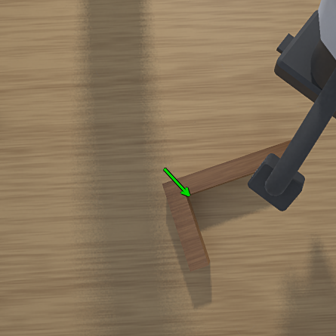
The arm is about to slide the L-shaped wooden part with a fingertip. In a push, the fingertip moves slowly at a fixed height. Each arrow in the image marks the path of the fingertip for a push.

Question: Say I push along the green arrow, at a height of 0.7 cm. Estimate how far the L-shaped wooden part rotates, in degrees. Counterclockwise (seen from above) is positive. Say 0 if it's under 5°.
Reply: 18
